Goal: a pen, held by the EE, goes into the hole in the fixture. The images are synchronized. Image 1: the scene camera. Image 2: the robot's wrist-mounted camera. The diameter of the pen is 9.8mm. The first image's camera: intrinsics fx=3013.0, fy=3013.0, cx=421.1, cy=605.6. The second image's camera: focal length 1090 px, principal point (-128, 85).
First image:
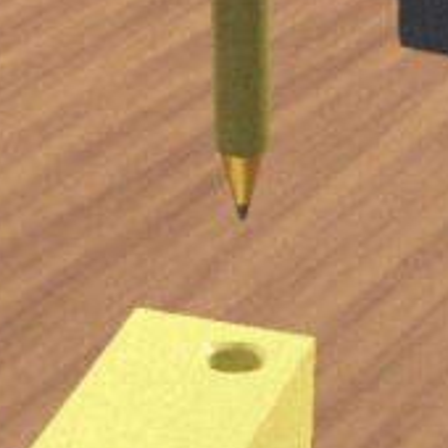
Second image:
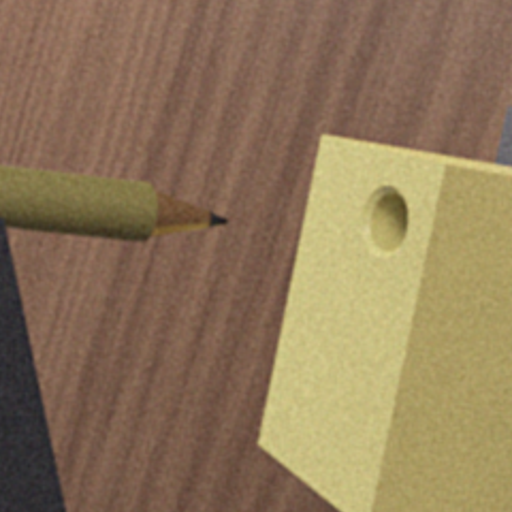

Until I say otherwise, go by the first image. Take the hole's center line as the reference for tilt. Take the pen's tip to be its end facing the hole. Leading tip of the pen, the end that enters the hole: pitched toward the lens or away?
Away
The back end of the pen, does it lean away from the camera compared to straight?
No
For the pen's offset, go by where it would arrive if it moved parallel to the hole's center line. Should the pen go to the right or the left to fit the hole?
It should go to the left.
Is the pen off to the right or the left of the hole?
It's off to the right.
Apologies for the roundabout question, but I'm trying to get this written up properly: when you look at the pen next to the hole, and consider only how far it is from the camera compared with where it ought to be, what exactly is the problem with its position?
It's too close to the camera
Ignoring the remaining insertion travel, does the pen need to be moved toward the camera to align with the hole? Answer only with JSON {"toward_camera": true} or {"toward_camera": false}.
{"toward_camera": false}
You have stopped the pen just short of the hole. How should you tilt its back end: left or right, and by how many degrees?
Right, 2°
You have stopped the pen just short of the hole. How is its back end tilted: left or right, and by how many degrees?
Left, 2°
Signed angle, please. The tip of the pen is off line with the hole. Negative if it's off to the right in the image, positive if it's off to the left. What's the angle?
-2°
